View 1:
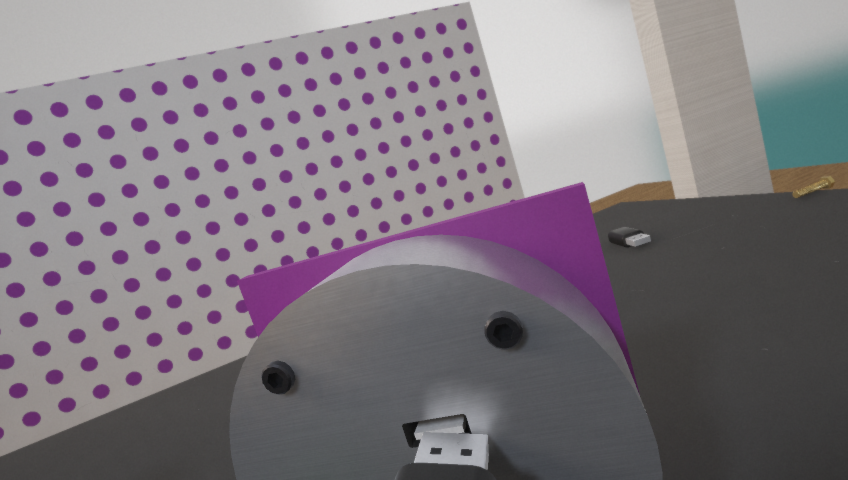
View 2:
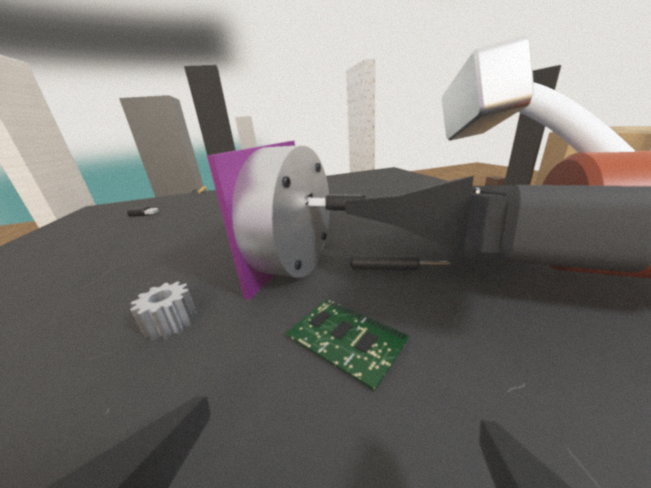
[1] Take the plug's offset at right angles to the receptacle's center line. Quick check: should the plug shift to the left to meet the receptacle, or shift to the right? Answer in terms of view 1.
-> It should shift to the left.

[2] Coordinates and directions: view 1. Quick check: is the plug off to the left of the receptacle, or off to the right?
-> It's off to the right.

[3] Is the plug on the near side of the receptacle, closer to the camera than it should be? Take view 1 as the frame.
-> No

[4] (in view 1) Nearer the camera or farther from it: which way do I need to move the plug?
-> Nearer the camera.

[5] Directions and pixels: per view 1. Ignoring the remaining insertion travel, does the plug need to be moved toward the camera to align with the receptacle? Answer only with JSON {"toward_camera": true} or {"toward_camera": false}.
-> {"toward_camera": true}

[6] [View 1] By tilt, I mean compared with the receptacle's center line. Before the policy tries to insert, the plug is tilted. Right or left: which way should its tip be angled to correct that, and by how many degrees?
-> Right, 2 degrees

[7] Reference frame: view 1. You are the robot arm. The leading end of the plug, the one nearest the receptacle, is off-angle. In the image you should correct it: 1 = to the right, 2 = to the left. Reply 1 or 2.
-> 1

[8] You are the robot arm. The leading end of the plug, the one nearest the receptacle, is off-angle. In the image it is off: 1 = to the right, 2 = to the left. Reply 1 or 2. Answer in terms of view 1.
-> 2

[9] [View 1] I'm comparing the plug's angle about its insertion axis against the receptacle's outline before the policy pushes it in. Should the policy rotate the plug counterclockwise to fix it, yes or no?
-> Yes.

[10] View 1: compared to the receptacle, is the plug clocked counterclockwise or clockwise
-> clockwise
